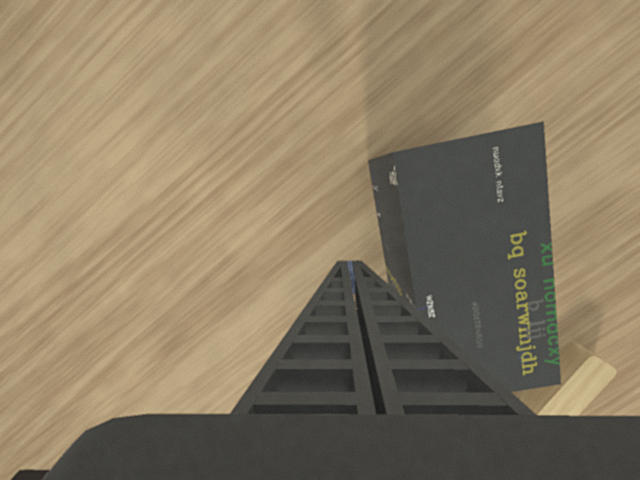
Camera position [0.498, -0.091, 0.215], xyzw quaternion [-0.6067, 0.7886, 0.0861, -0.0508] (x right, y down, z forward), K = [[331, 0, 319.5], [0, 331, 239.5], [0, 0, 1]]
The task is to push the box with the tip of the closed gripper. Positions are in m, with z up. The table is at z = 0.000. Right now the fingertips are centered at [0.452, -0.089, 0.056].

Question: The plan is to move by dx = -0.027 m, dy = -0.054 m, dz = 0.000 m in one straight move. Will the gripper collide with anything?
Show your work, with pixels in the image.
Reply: Path of the gripper's tip: [349, 266] to [467, 290]
Height above the table: 0.056 m to 0.056 m
After 0.013 m, a finger hits the box at [412, 284].
Answer: Yes

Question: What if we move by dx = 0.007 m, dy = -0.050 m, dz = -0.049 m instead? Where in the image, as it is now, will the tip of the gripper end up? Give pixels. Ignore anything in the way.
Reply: [419, 215]

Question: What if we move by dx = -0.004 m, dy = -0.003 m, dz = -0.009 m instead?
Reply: [355, 268]

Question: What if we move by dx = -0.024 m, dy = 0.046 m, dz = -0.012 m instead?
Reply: [278, 320]
